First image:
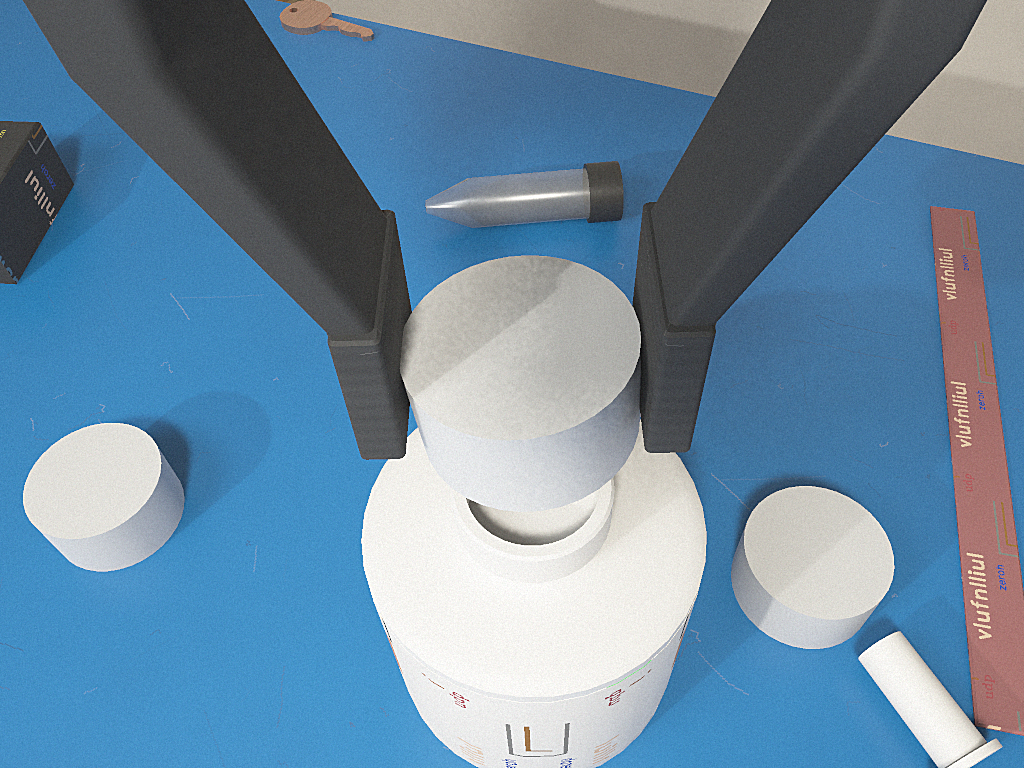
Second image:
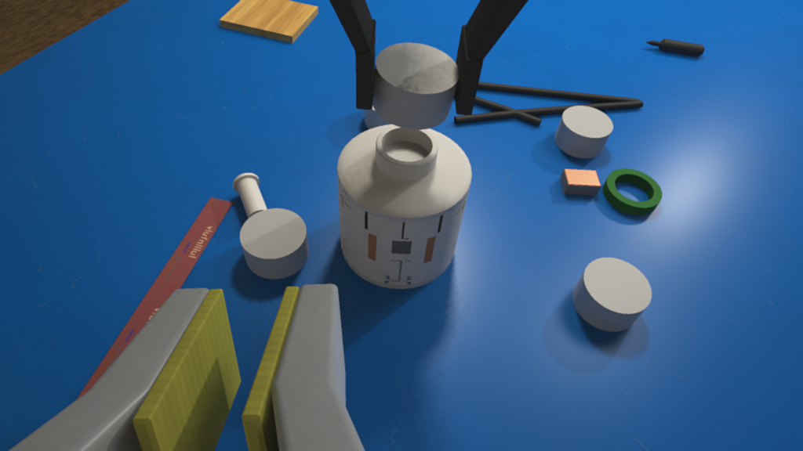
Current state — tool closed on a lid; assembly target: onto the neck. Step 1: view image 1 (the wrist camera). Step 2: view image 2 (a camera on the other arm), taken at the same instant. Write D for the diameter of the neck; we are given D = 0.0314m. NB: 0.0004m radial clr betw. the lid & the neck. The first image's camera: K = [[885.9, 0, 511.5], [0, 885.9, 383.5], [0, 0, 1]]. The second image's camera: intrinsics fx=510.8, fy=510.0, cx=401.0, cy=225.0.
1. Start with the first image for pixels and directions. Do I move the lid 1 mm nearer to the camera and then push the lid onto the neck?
No. That move goes the wrong way. Tilt the lid's top 4 deg to the right, pivoting on its leading end. Shift the lid 1 mm further from the camera. Then guide it straight on.
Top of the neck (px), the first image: (532, 484)
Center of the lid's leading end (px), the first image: (530, 417)
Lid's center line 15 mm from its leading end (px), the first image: (521, 360)
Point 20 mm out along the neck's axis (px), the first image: (530, 425)
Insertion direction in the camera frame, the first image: [0.03, 0.60, 0.80]
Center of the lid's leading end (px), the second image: (410, 103)
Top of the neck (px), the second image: (407, 143)
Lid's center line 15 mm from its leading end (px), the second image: (416, 76)
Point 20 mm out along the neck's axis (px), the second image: (410, 111)
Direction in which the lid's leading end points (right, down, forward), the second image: [-0.14, 0.61, 0.78]
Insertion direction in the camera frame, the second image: [-0.06, 0.64, 0.77]
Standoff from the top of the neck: 24 mm
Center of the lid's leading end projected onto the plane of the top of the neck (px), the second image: (407, 142)
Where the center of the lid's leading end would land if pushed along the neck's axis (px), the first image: (531, 488)
